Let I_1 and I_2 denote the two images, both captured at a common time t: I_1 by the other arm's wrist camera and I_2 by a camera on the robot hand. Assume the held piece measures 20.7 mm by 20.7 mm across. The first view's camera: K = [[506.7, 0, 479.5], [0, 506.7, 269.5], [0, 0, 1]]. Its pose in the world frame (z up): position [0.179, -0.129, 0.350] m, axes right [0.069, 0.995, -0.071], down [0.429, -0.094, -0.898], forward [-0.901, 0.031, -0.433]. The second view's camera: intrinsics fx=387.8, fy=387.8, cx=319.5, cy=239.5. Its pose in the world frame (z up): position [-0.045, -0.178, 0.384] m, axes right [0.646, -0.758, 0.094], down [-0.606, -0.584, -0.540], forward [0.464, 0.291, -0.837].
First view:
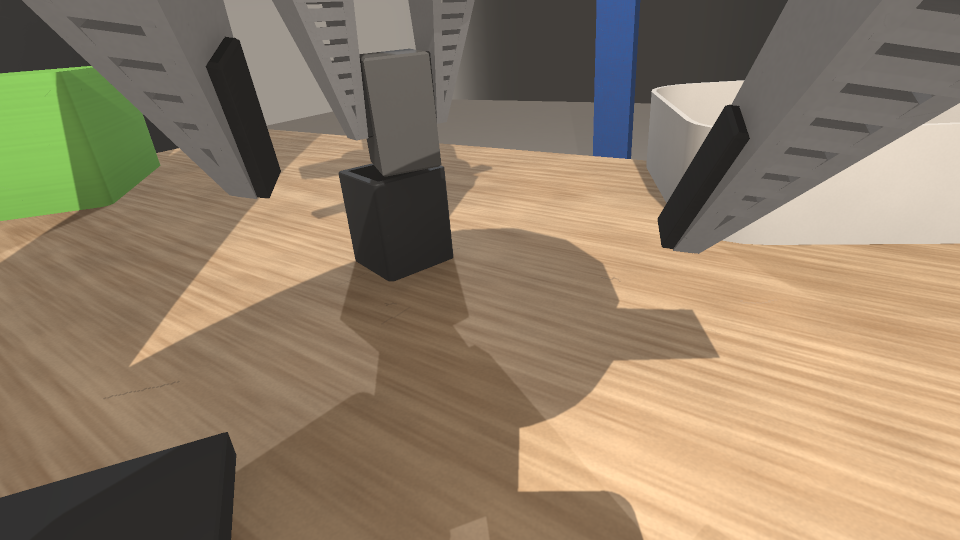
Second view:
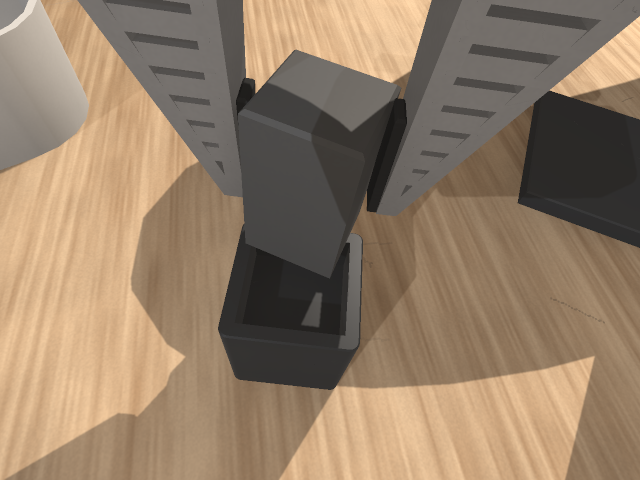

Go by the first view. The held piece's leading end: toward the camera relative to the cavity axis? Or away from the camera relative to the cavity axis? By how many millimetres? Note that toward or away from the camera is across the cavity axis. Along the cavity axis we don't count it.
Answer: 10.7 mm toward
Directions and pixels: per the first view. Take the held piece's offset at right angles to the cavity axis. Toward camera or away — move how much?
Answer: 10.7 mm away from the camera.
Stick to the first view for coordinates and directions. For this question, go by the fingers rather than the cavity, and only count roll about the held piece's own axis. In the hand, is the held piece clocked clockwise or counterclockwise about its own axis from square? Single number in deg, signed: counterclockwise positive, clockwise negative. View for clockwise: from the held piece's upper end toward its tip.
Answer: -17
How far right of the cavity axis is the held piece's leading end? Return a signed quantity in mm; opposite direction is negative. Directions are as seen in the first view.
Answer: 5.5
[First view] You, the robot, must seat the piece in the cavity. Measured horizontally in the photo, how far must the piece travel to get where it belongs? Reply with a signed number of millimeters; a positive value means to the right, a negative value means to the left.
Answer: -5.5 mm
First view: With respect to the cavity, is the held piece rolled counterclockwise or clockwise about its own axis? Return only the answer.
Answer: clockwise
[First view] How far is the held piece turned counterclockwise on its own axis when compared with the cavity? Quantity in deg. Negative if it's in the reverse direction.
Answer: -17
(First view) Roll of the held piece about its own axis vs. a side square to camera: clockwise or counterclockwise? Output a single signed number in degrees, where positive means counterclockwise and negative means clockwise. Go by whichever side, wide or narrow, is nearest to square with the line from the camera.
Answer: 13
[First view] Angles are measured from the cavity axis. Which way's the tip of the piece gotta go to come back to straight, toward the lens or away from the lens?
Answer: Toward
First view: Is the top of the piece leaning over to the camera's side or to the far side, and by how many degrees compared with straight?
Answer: To the camera's side, 2 degrees.
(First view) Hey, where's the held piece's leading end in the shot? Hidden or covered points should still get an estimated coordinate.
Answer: (405, 164)
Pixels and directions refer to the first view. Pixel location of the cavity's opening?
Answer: (390, 169)
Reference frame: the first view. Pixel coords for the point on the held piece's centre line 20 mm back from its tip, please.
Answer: (396, 107)
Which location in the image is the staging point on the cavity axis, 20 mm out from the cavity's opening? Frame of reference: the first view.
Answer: (382, 114)
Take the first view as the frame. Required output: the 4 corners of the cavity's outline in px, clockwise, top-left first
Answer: (347, 171), (401, 158), (434, 167), (378, 181)
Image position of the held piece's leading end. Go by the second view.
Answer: (305, 229)
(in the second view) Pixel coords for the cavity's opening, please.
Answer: (296, 279)
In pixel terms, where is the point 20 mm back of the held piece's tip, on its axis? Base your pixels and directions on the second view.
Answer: (314, 170)
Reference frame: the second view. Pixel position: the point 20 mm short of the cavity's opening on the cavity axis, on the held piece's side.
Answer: (301, 231)
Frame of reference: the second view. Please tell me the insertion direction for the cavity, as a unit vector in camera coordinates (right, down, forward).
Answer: [-0.09, 0.54, 0.84]
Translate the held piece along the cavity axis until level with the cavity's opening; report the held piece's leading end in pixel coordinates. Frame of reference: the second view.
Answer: (304, 236)
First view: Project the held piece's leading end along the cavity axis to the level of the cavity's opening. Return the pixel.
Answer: (406, 174)
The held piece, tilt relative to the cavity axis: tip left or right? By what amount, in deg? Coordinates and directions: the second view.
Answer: 2 degrees left
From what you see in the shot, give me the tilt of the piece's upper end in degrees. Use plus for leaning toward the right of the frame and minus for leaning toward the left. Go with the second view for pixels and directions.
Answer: 2°
